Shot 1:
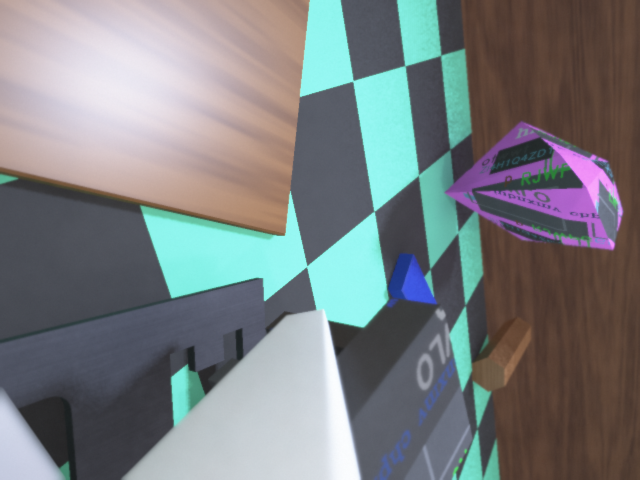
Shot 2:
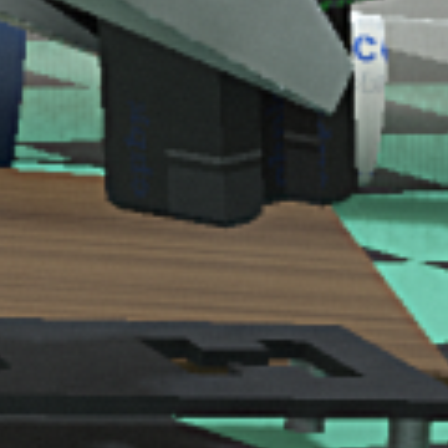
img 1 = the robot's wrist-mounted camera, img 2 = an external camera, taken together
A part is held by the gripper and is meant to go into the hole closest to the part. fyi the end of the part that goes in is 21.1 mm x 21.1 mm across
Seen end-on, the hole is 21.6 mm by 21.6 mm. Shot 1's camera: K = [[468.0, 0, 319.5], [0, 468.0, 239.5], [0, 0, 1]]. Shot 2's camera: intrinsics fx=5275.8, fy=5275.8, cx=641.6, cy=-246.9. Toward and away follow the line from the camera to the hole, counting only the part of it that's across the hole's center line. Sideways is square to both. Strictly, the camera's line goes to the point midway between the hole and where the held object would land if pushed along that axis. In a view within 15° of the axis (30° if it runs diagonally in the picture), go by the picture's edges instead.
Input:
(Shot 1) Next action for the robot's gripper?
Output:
Tilt the part's back end 4 degrees up in the image and 7 degrees away from the camera, pivoting on its tip. Turn it 23 degrees clockwise, as seen from its back end. Move the part 3.3 mm down in the image and 4.3 mm away from the camera. Then push it straight in.
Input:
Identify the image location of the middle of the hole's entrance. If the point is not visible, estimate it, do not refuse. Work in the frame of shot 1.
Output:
(211, 386)
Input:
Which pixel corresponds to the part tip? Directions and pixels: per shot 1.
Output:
(263, 383)
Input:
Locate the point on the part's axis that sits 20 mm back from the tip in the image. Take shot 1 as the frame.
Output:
(340, 411)
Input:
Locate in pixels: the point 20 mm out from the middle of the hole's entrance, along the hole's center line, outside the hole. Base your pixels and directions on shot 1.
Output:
(281, 406)
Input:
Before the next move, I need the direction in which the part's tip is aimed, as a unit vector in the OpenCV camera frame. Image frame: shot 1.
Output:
[-0.75, -0.04, 0.66]
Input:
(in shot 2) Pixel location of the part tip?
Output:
(232, 205)
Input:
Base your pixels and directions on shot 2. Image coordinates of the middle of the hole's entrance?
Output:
(249, 357)
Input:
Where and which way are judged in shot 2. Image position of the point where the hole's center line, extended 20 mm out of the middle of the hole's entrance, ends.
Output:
(265, 189)
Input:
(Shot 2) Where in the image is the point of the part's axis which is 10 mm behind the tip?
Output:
(229, 122)
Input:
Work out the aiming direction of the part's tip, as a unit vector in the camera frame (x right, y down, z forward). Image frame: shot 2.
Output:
[0.03, 0.99, 0.12]
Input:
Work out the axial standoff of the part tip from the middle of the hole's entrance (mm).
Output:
17.1
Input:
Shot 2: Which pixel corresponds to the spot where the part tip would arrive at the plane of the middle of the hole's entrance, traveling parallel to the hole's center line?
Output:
(219, 348)
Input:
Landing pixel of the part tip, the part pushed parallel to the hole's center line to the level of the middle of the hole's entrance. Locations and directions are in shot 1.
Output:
(203, 368)
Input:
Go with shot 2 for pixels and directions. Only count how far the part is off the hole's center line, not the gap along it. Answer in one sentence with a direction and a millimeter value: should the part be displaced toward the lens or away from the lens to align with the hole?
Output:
It should be displaced 4.0 mm toward the lens.
